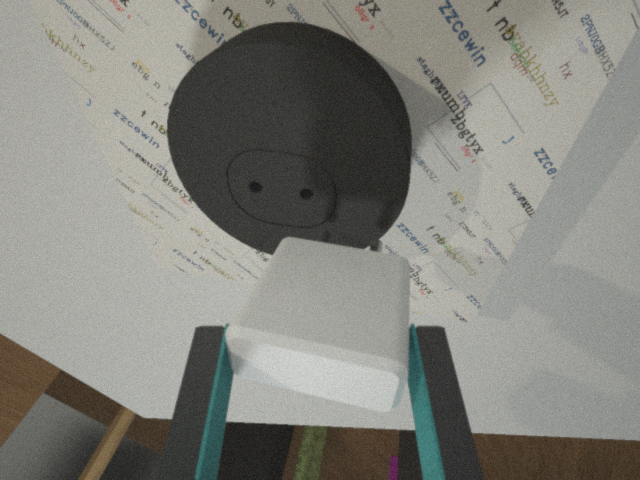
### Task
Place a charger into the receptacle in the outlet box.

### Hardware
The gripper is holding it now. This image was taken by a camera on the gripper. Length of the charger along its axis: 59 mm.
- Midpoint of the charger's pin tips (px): x=350, y=239
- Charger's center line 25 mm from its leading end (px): x=338, y=281
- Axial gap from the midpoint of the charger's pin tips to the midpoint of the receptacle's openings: 4.7 mm
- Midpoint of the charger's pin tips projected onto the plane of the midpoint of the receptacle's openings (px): x=352, y=230
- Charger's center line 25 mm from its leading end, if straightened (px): x=339, y=293
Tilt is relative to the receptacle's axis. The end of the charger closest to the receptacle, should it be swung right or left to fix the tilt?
It should be swung left.
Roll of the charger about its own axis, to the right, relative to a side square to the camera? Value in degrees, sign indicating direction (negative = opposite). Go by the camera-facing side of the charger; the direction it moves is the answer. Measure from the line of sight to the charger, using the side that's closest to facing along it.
-8.4
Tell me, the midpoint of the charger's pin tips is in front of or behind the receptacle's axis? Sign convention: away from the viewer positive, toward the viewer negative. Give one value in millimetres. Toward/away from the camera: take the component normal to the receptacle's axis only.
6.5
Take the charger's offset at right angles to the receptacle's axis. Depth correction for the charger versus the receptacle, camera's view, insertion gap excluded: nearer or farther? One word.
nearer
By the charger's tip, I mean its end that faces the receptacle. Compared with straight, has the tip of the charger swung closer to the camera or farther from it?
farther
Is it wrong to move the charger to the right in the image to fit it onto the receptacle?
Yes
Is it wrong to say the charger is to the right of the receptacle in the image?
No
